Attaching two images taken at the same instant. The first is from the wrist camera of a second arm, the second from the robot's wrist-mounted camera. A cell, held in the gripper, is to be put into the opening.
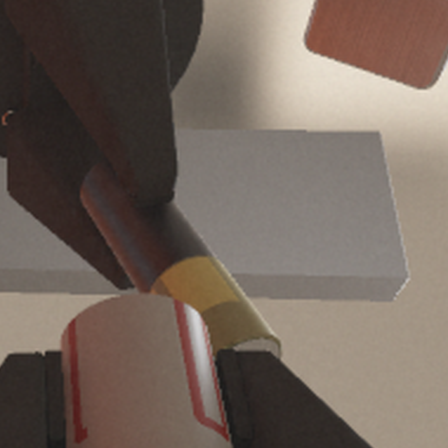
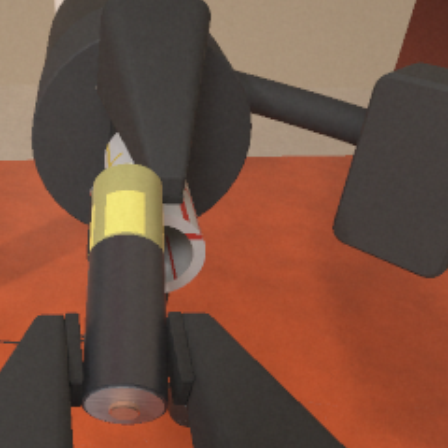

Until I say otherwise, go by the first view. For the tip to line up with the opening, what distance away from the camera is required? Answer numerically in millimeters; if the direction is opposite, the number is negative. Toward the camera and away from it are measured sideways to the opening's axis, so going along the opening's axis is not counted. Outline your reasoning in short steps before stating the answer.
The first view: tip at (241, 369), opening at (133, 344)
The second view: tip at (127, 187), opening at (158, 255)
Let g be the gap along the axis, d the offset away from the first view's camera, and s the offset to the right in the first view
s ≈ 14.9 mm
In the first view it looks -5.7 mm out along the axis: 0.77 g - 0.64 d + 0.05 s = -5.7
In the second view it looks -3.8 mm across the axis (right is positive): -0.87 d + 0.49 s = -3.8
Solving: g = 2.2 mm, d = 12.8 mm
So: -12.8
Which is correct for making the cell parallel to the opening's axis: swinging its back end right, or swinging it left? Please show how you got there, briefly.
Tip at (241, 369)
50 mm back along its center line: (114, 183)
If it were straight, that would be at (193, 167)
The difference has a component of 81.2 px left
At about 5.23 px/mm, that's 81.2 / 5.23 = 15.5 mm
Its back end leans asin(15.5 / 50) = 18° that way, so its tip points right
So: Right
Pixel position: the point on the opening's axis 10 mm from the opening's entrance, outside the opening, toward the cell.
(127, 294)
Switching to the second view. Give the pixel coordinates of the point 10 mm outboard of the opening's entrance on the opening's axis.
(162, 280)
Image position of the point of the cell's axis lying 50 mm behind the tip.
(124, 406)
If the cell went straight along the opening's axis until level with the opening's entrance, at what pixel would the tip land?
(126, 183)
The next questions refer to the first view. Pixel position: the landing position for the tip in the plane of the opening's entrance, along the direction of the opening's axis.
(244, 380)
